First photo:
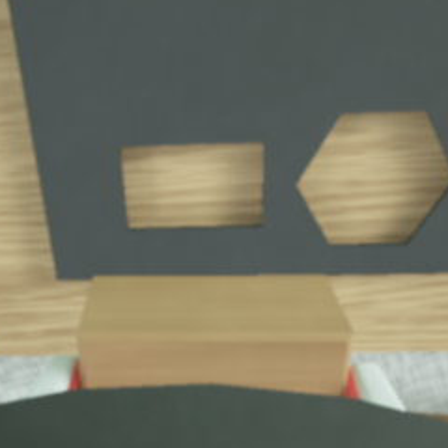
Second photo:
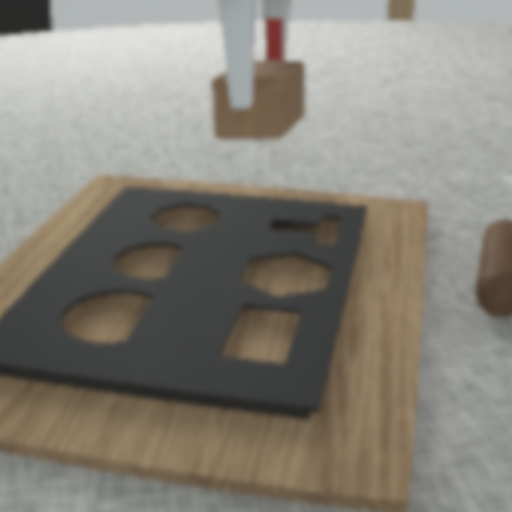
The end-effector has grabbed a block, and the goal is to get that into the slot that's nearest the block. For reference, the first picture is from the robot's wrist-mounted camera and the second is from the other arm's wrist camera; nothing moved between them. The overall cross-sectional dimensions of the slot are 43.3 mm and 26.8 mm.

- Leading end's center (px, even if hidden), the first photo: x=208, y=334
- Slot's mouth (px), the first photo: x=192, y=188
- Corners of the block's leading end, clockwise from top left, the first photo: x=99, y=278, x=318, y=278, x=306, y=385, x=107, y=386
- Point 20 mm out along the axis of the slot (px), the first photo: x=190, y=212
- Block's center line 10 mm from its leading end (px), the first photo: x=210, y=362
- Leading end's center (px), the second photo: x=262, y=127
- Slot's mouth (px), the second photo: x=262, y=331
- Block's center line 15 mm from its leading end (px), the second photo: x=261, y=89
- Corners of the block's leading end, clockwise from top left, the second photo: x=217, y=139, x=247, y=116, x=303, y=117, x=280, y=140
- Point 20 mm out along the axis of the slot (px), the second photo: x=262, y=290
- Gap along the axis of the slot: 87.4 mm
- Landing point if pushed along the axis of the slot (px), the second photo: x=261, y=323
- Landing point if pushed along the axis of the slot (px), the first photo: x=214, y=182
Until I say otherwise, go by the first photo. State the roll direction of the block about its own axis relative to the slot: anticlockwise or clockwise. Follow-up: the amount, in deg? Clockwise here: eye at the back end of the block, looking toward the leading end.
3 degrees clockwise
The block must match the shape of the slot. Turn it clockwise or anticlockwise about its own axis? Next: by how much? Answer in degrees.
3 degrees anticlockwise
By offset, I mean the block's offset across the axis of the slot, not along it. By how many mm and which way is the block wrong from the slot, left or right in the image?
6.4 mm right
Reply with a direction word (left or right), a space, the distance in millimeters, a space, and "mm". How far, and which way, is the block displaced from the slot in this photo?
right 6.4 mm
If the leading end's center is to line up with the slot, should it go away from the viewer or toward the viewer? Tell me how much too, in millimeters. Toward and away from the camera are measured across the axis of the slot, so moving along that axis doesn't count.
2.3 mm away
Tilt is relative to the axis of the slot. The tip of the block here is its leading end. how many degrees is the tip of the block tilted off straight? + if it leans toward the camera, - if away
-4°
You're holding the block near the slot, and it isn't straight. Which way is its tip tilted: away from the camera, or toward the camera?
away
